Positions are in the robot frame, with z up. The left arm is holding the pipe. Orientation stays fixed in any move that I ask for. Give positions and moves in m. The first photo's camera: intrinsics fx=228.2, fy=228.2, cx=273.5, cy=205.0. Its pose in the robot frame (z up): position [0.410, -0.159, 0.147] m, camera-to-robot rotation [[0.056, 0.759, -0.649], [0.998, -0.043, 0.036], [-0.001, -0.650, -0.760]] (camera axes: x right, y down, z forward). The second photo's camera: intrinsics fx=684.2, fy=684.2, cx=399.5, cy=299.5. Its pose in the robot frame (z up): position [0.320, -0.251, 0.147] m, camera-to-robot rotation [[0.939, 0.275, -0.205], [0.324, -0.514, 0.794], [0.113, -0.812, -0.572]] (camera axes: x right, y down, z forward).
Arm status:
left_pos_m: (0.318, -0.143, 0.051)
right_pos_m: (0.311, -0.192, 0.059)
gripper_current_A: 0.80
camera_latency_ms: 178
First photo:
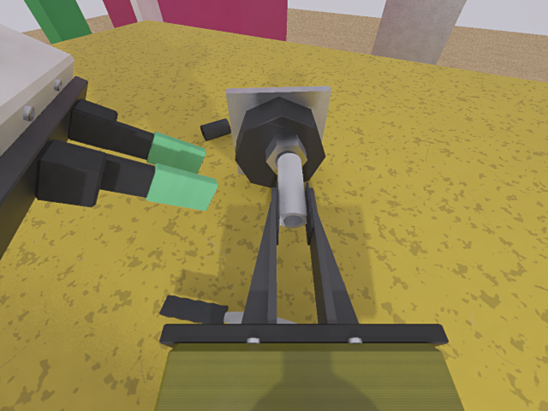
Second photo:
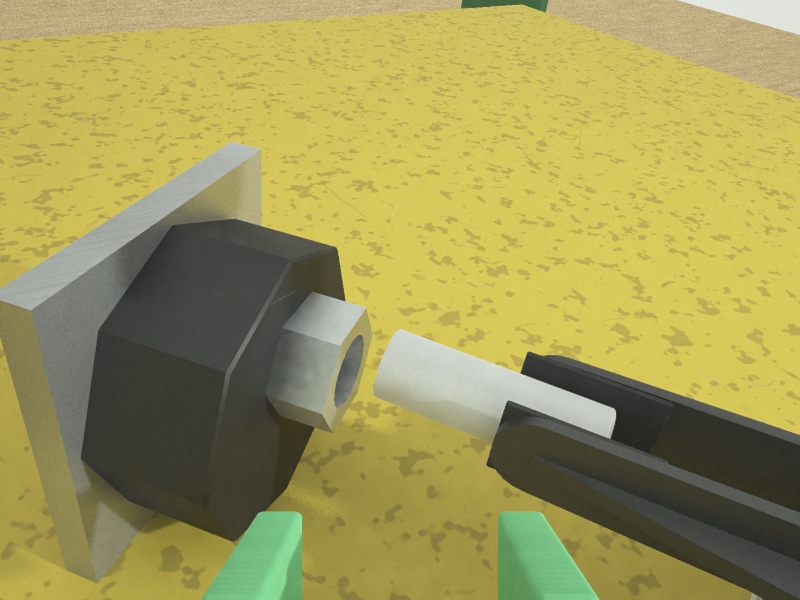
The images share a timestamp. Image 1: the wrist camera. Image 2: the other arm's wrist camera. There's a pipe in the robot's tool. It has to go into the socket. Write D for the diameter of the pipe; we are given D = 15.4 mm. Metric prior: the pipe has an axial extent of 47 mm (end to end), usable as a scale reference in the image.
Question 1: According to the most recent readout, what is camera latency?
178 ms
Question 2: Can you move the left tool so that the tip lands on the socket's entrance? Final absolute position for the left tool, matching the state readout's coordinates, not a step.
(0.310, -0.144, 0.046)
